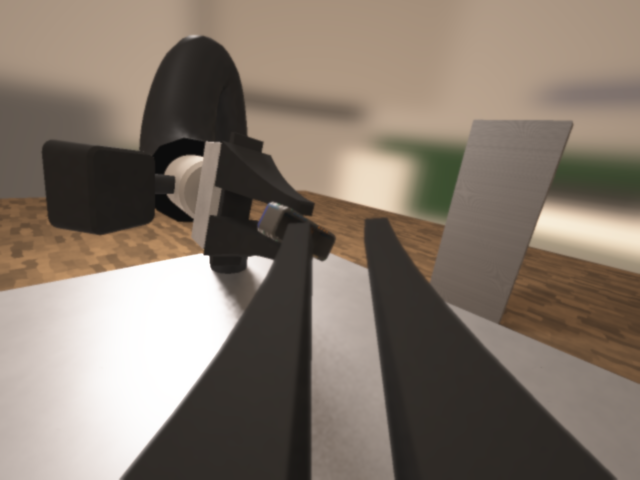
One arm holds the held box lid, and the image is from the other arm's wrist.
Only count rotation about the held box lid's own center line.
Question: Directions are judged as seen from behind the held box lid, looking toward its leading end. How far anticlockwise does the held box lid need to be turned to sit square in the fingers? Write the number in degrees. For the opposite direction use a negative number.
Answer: -18

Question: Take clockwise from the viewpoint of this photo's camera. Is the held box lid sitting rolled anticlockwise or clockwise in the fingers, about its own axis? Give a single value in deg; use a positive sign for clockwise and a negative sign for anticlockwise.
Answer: 18
